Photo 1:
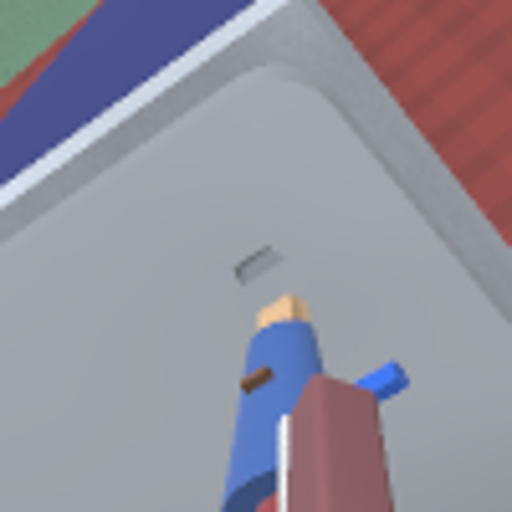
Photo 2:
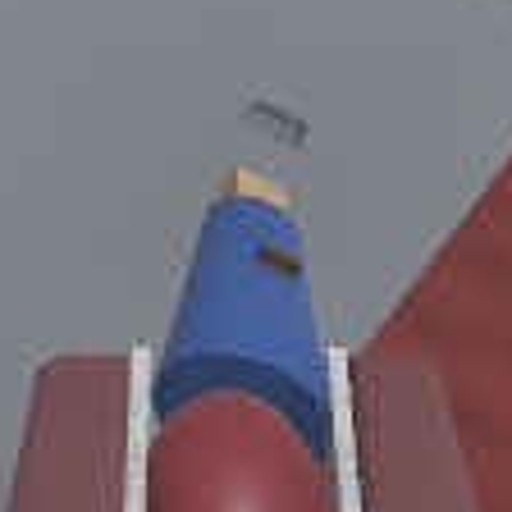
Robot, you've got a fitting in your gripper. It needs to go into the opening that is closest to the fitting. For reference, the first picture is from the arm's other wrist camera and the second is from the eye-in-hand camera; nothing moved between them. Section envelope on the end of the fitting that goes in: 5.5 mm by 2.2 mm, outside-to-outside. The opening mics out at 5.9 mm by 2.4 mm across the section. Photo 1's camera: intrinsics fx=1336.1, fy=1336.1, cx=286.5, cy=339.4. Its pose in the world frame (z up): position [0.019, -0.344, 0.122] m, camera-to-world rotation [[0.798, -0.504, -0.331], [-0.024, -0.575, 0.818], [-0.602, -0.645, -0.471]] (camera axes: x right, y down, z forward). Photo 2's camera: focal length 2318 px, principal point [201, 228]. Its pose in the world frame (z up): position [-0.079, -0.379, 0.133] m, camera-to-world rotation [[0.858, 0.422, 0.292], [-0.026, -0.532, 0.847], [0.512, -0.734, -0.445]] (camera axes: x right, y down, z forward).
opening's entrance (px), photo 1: [256, 264]
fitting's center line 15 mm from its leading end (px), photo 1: [283, 407]
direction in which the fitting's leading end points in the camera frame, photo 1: [-0.02, -0.64, 0.77]
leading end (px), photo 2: [255, 188]
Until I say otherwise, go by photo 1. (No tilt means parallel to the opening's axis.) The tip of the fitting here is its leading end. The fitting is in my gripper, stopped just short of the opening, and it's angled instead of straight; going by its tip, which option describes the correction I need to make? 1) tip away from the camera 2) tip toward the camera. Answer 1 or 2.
1
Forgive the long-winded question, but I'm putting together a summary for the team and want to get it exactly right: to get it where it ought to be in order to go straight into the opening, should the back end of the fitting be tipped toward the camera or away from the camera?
Toward
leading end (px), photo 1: [280, 308]
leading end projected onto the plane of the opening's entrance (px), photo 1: [280, 285]
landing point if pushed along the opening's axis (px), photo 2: [254, 160]
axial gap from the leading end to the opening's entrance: 4.2 mm
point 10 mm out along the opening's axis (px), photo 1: [255, 320]
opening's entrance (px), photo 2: [274, 123]
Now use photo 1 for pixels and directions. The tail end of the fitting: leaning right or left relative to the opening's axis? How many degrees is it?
right, 1.3 deg
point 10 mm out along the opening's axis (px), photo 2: [278, 189]
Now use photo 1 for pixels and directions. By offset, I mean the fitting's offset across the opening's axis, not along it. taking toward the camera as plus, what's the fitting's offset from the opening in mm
-2.6 mm
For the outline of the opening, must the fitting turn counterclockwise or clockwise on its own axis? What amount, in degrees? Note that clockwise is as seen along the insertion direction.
clockwise, 0.2 deg
